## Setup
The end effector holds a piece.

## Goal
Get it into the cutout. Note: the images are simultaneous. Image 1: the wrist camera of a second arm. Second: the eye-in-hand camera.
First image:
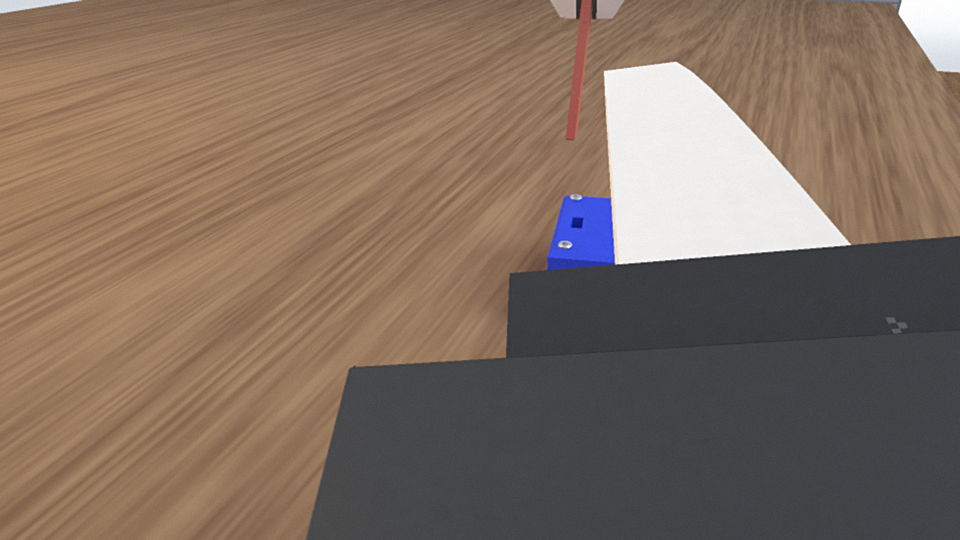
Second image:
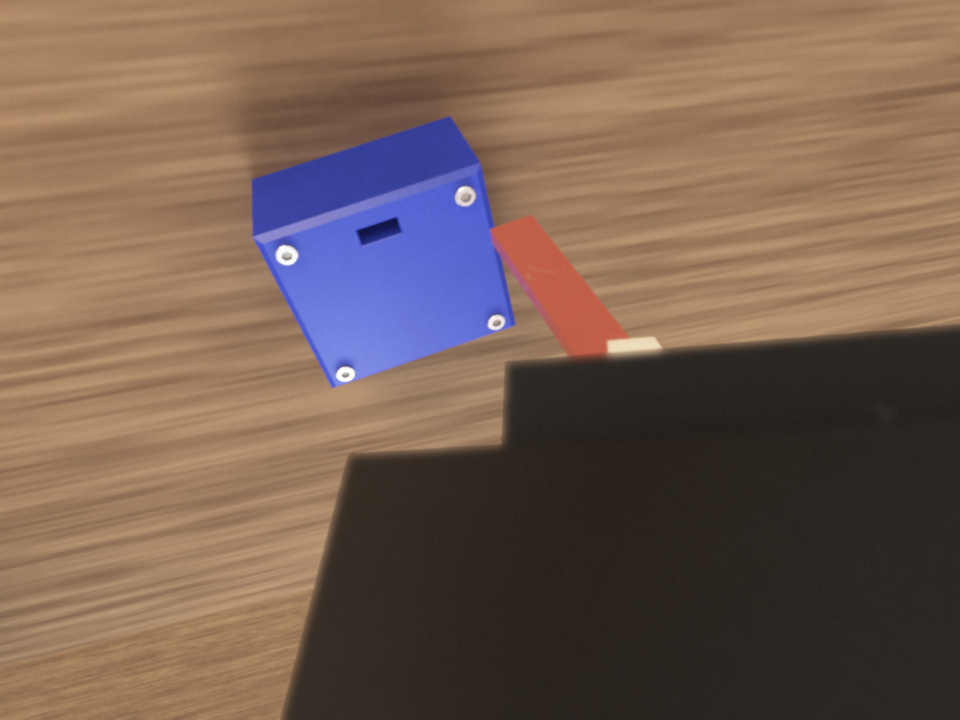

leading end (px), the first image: (571, 137)
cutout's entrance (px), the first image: (577, 222)
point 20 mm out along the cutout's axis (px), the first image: (579, 173)
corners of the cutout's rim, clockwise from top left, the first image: (572, 216), (583, 217), (581, 228), (570, 227)
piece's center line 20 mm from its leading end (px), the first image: (577, 86)
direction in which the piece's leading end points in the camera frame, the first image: [-0.06, 0.89, 0.45]
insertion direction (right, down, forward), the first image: [0.02, 0.87, 0.50]
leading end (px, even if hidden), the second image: (510, 227)
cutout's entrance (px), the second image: (379, 232)
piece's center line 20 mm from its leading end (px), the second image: (552, 285)
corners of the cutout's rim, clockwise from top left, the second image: (356, 230), (396, 217), (402, 233), (362, 246)
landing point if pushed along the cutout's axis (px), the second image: (478, 175)
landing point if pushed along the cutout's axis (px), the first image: (568, 195)

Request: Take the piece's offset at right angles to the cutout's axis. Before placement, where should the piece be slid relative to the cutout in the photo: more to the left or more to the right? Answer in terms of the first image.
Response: It should be slid more to the right.

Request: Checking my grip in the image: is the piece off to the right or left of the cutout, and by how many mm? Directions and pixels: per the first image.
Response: Left, 4 mm

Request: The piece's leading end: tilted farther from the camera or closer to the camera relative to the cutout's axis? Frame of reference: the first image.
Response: closer

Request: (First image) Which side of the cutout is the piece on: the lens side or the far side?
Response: the far side

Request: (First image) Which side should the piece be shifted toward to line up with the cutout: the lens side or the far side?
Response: the lens side

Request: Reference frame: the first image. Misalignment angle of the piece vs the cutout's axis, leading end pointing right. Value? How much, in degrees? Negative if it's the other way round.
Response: -4

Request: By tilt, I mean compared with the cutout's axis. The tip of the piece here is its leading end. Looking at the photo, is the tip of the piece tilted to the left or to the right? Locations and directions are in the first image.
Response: To the left.
